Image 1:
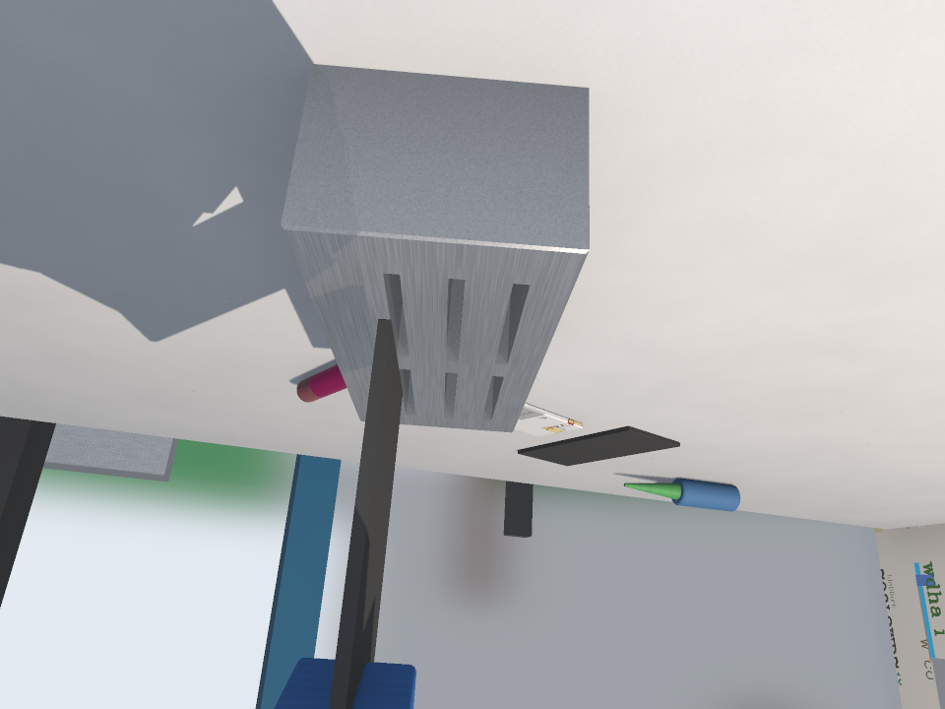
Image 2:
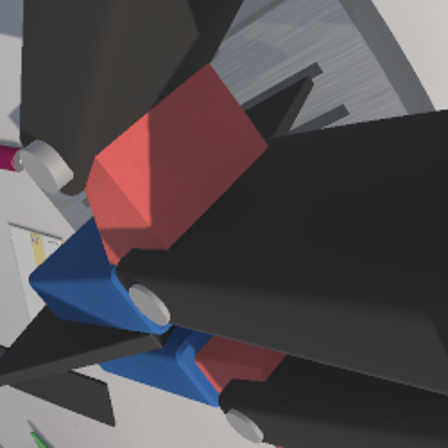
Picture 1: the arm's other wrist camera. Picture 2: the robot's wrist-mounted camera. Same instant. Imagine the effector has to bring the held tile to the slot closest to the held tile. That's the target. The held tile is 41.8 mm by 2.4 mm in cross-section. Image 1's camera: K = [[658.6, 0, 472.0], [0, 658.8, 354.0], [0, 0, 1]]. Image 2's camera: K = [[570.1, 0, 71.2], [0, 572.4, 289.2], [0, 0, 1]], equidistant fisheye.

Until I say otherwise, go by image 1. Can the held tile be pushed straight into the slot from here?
Yes. It's lined up and straight, so push it straight in.
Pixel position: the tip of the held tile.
(392, 360)
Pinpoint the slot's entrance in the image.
(397, 321)
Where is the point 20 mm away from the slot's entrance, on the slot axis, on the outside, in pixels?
(387, 411)
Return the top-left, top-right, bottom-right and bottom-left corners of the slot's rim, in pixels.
(382, 273), (399, 274), (409, 357), (396, 356)
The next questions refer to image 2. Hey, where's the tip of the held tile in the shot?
(242, 118)
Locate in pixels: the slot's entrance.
(252, 104)
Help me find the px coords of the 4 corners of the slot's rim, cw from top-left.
(190, 134), (316, 61), (323, 72), (197, 143)
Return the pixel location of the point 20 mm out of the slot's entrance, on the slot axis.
(228, 138)
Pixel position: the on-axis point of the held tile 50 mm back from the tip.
(157, 231)
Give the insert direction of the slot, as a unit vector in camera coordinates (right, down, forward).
[0.52, -0.62, 0.58]
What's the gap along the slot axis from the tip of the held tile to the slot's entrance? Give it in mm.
9.0 mm
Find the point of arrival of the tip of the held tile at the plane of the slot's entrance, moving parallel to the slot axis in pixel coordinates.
(252, 104)
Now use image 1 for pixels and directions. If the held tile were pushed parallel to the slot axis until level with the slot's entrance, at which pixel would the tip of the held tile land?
(396, 320)
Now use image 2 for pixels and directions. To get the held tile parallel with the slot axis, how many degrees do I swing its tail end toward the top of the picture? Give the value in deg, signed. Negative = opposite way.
-0.1
